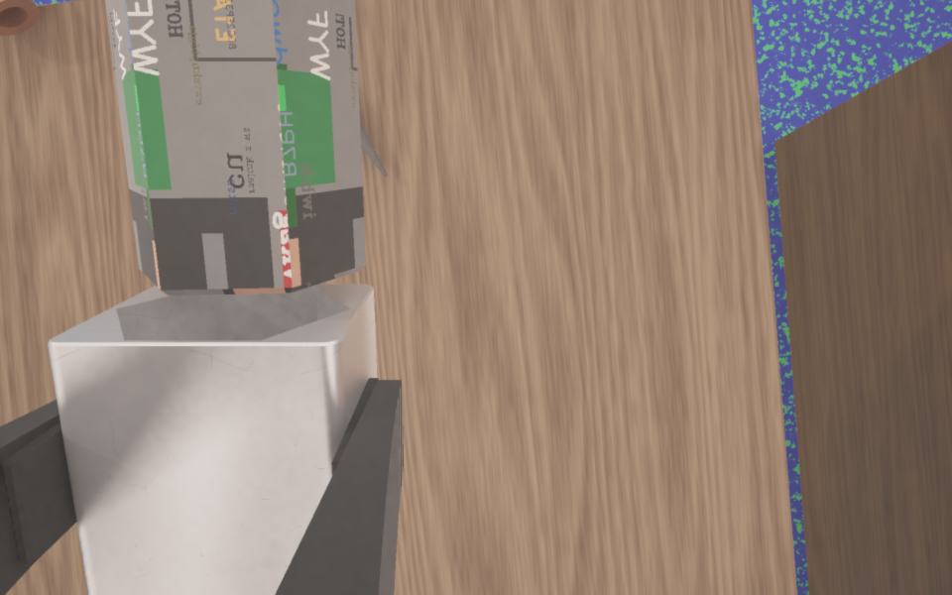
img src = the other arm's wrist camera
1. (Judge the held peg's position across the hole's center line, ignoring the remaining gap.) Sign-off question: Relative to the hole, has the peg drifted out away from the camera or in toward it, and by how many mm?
Out away from the camera, 7 mm
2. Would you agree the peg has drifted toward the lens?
No
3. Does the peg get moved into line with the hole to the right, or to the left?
left
